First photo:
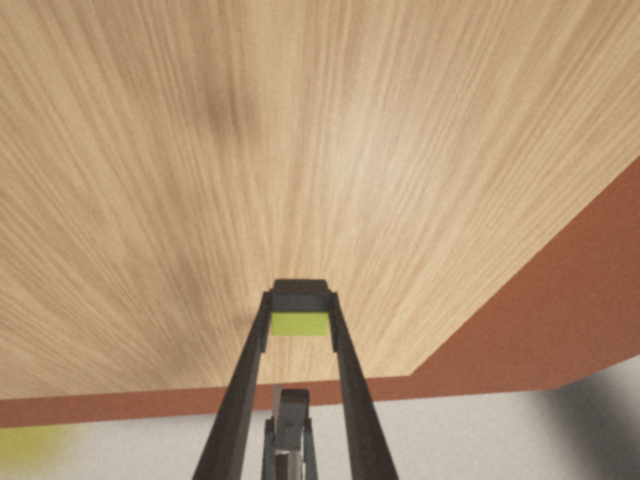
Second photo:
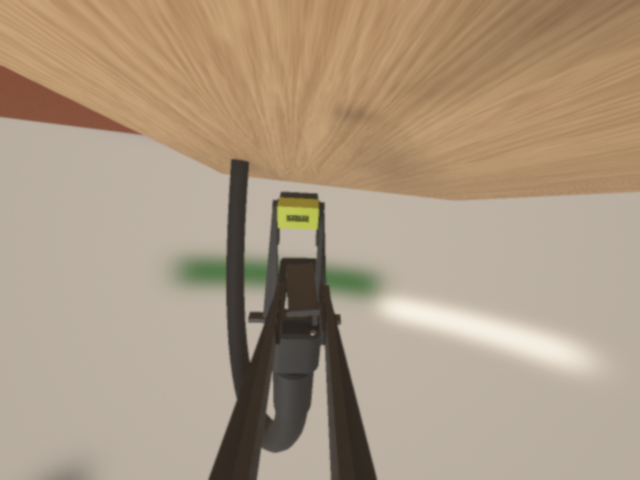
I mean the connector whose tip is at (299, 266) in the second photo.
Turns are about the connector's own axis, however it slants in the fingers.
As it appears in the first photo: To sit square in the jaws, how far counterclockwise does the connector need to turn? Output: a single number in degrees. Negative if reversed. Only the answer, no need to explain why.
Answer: -1
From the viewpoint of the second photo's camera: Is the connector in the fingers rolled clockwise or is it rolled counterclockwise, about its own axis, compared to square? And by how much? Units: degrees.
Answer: Clockwise, 1 degree
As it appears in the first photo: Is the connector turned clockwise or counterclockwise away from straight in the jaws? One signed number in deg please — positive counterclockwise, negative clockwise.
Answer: 1
